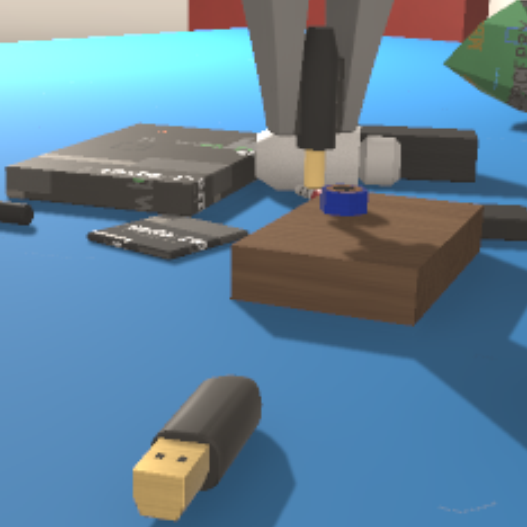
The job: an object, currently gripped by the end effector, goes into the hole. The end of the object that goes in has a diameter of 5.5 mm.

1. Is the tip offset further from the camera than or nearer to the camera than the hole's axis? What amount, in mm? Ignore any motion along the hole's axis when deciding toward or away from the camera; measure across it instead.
Hard to tell from this view: somewhere between 11.0 mm nearer and 1.0 mm further. A closer look or another angle would help.
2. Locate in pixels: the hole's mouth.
(344, 188)
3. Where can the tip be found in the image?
(313, 188)
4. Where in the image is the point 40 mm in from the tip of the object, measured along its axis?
(320, 33)
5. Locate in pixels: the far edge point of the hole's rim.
(344, 186)
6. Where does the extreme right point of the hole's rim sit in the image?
(355, 189)
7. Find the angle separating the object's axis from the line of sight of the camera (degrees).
78°
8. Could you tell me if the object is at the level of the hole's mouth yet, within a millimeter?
yes
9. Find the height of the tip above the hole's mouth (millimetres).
0.1 mm
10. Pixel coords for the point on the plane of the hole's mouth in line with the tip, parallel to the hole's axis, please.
(313, 188)
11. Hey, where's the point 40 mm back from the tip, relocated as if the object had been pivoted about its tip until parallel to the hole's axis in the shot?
(320, 33)
